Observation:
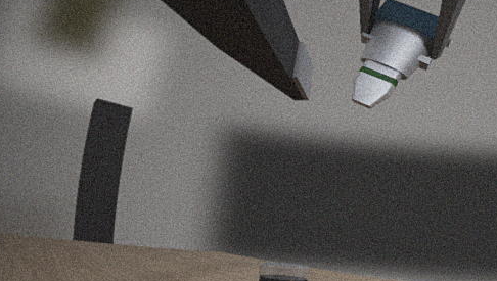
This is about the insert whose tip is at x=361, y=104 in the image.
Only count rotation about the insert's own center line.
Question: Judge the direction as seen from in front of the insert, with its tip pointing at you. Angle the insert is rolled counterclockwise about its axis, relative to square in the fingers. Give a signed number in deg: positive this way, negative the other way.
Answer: -9
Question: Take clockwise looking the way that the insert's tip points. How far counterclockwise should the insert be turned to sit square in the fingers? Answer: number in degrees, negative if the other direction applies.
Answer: -9
